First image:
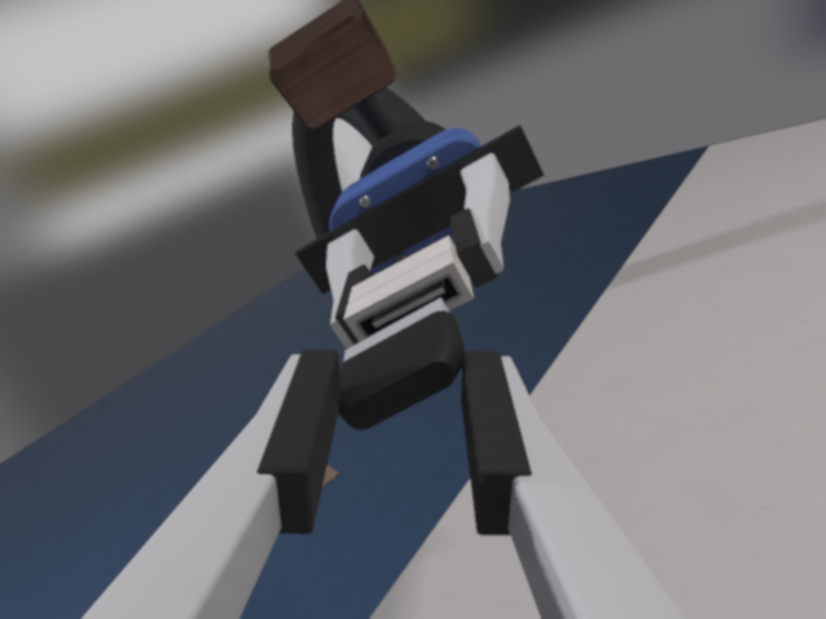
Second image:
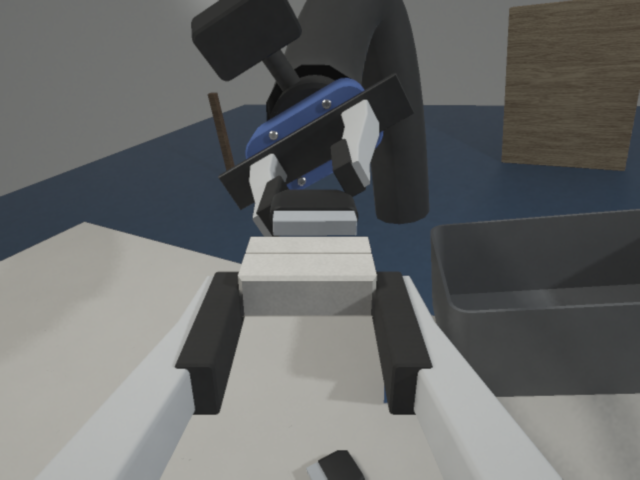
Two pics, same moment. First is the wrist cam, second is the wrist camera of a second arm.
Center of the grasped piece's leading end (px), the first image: (398, 332)
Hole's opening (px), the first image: (408, 308)
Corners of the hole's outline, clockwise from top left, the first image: (358, 322), (448, 276), (459, 294), (370, 339)
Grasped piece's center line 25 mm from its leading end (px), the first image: (398, 384)
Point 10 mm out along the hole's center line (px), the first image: (407, 324)
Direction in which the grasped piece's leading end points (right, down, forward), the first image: [-0.03, -0.40, 0.92]
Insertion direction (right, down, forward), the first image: [0.01, -0.42, 0.91]
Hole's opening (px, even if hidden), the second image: (309, 255)
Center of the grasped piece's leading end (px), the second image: (315, 228)
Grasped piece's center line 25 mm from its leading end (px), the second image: (312, 202)
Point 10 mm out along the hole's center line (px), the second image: (310, 241)
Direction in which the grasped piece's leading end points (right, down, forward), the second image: [0.04, 0.42, -0.91]
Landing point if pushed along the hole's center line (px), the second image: (314, 249)
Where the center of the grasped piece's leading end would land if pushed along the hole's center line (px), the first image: (399, 305)
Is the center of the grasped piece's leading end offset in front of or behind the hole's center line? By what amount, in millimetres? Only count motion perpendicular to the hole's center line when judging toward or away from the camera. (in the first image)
In front, 0.8 mm
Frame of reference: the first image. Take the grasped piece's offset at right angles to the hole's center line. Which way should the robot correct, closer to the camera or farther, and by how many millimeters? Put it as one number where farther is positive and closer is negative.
+0.8 mm
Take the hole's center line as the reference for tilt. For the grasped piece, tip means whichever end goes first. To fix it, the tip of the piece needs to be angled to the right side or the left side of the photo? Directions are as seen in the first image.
It needs to be angled to the right side.
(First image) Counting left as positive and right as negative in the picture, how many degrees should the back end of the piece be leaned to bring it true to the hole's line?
2.1°
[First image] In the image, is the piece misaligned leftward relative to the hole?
Yes
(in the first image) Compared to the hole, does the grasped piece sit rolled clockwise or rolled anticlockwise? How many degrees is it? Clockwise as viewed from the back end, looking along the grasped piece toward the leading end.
Anticlockwise, 1.0°
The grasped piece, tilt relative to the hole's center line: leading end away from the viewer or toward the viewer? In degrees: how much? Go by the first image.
Away, 1.4°
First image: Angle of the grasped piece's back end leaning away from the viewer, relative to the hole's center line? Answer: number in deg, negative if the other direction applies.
-1.4
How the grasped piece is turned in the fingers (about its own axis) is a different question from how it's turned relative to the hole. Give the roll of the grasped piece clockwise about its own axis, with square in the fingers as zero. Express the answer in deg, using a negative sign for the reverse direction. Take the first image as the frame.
-30.7
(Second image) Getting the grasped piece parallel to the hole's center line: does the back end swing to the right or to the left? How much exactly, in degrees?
Right, 2.5°
